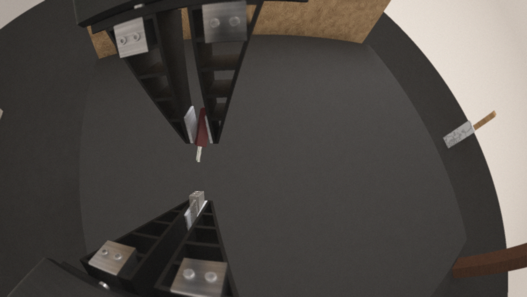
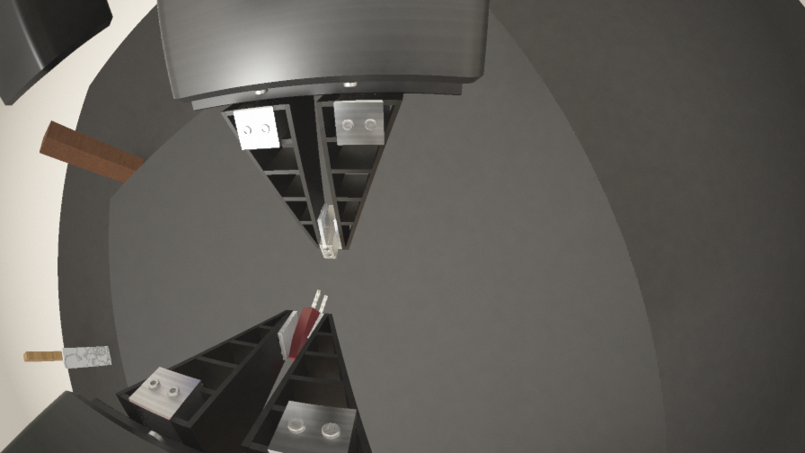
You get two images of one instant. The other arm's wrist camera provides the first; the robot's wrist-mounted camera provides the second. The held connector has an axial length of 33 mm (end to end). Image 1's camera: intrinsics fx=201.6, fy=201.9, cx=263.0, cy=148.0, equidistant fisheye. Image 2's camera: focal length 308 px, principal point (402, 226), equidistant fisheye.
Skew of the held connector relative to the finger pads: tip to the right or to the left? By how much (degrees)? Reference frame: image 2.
Right, 9°

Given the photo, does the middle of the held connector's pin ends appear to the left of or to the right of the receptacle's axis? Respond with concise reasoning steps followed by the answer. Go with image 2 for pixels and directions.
Tip at (322, 293), receptacle at (327, 252)
Gap along the axis ≈ 19.5 mm
Pushed straight in, it lands at (329, 257)
Its miss has a component of 2.6 px to the right
Scale that way ≈ 2.07 px/mm
Offset = 2.6 / 2.07 = 1.3 mm
Final answer: Right

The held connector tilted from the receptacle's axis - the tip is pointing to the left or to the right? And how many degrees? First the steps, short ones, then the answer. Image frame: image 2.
Tip at (322, 293)
20 mm back along its center line: (309, 334)
If it were straight, that would be at (316, 335)
The difference has a component of 7.1 px to the left
At about 2.33 px/mm, that's 7.1 / 2.33 = 3.0 mm
Its tail end leans asin(3.0 / 20) = 9° that way, so its tip points to the right
Final answer: Right, 9°

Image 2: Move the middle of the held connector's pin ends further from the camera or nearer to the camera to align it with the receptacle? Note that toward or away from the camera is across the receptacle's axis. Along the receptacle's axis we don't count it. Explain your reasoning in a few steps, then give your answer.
Image 2: tip at (322, 293), receptacle at (327, 252)
Image 1: tip at (197, 161), receptacle at (196, 193)
Let g be the gap along the axis, d the offset away from image 2's camera, and s the offset to the right in image 2
s ≈ 1.2 mm
In image 2 it looks 18.8 mm out along the axis: 0.85 g + 0.53 d = 18.8
In image 1 it looks 1.6 mm across the axis (right is positive): 0.61 d - 0.8 s = 1.6
Solving: g = 19.5 mm, d = 4.2 mm
Final answer: Nearer

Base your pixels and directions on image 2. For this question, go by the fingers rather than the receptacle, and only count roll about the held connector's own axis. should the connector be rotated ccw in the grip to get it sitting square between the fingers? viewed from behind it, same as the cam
no
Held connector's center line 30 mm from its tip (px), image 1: (205, 113)
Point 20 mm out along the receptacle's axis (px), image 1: (195, 161)
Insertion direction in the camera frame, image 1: [-0.01, 1.00, 0.05]
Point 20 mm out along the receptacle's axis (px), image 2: (320, 290)
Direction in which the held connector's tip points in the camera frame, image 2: [0.20, -0.78, 0.60]
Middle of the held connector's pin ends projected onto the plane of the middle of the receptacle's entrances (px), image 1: (199, 191)

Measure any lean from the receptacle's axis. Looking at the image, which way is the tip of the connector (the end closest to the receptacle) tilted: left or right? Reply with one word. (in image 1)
left

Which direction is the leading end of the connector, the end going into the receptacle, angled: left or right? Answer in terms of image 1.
left
